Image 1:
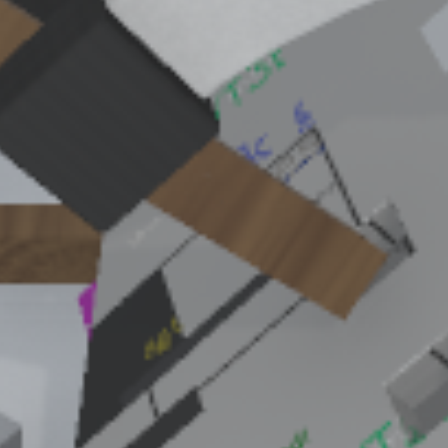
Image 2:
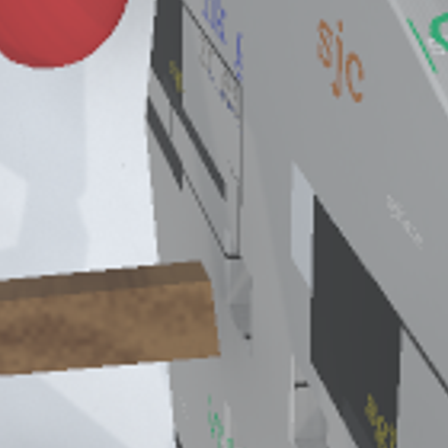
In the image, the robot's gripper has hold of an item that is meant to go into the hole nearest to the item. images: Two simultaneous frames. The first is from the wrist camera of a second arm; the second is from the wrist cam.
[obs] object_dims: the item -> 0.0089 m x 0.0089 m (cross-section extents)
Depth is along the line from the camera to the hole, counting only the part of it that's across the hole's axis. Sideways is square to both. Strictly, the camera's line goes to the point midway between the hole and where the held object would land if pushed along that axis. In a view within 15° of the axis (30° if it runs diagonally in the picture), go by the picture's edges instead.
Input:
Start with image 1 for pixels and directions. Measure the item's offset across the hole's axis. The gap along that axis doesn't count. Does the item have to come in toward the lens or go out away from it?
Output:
out
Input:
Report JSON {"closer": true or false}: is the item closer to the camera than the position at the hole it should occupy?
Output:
{"closer": true}
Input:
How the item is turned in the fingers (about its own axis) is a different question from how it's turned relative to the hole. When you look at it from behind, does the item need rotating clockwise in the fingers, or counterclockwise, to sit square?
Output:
clockwise
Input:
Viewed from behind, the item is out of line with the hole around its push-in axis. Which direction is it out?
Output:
Counterclockwise
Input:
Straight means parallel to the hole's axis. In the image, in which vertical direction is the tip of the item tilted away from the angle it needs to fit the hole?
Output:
Up
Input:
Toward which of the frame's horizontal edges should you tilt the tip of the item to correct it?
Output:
Toward the bottom edge
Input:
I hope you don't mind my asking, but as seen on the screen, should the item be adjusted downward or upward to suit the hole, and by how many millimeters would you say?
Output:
Upward, 3.4 mm
